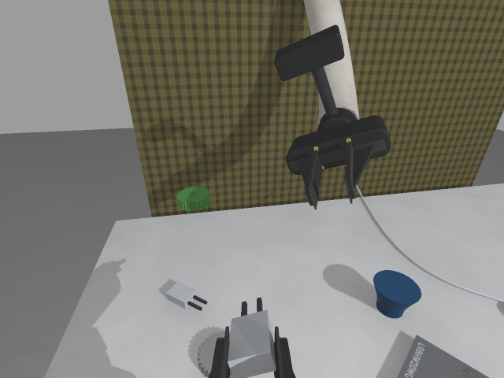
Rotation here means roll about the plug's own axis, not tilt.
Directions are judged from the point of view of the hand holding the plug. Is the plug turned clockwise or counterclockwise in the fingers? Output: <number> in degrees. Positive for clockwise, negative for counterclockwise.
-16
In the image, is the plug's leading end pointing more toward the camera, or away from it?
away
